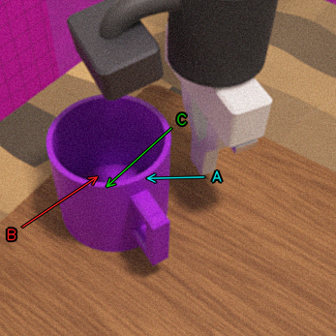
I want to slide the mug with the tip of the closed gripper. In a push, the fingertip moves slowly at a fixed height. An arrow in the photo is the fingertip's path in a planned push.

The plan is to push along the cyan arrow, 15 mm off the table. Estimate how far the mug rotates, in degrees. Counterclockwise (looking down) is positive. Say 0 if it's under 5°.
9
